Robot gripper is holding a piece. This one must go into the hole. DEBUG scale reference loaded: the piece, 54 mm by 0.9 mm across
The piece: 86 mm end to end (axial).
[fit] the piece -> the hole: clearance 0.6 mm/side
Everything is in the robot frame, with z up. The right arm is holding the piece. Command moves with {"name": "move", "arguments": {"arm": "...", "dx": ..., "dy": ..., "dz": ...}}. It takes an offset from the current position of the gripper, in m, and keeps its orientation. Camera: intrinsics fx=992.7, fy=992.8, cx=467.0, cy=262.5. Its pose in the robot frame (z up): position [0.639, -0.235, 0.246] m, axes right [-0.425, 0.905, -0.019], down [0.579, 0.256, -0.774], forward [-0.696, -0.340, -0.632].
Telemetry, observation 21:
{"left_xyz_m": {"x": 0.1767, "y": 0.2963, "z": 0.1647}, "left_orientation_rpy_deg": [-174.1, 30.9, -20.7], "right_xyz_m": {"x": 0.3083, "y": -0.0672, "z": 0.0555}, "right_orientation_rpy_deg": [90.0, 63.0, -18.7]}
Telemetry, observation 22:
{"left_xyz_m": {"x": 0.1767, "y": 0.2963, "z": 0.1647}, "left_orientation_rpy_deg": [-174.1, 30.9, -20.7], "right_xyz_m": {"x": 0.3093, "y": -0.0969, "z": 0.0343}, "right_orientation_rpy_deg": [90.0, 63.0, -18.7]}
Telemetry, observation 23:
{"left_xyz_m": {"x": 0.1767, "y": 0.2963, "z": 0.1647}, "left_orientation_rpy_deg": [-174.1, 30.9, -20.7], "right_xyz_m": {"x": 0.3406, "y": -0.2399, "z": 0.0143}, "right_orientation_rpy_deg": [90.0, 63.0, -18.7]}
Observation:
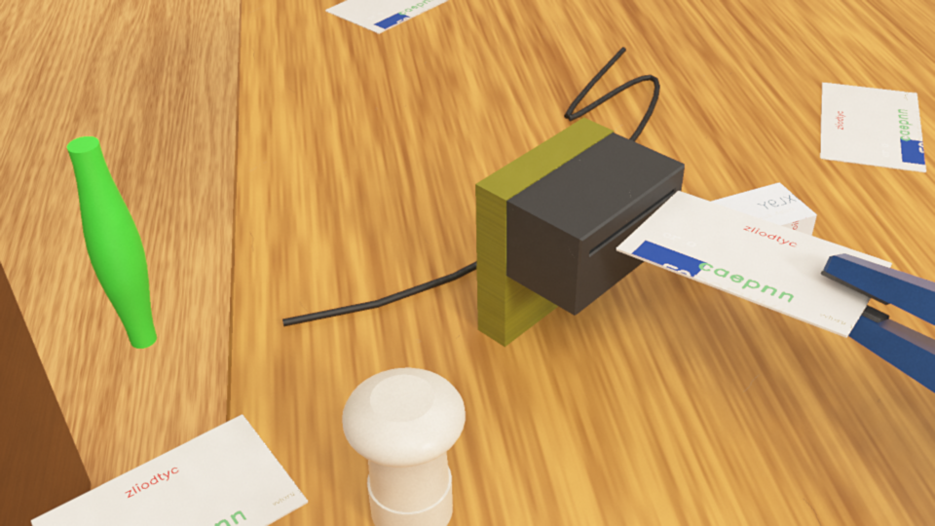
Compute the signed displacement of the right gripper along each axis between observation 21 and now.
{"x": 0.0323, "y": -0.1727, "z": -0.0412}
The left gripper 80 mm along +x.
{"name": "move", "arguments": {"arm": "left", "dx": 0.0800, "dy": 0.0000, "dz": 0.0000}}
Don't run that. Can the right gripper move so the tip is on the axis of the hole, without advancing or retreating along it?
{"name": "move", "arguments": {"arm": "right", "dx": 0.0029, "dy": -0.0010, "dz": -0.0014}}
